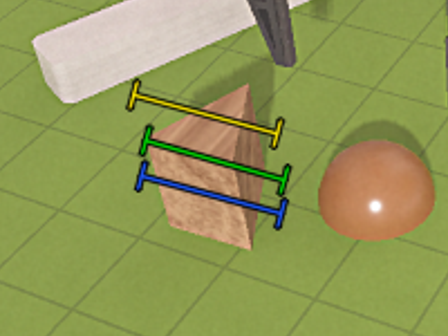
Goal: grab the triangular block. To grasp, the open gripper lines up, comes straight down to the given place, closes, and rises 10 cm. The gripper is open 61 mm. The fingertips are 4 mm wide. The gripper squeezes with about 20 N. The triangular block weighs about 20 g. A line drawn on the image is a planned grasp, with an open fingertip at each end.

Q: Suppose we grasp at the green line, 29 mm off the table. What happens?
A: It's held firmly, and lifts cleanly.
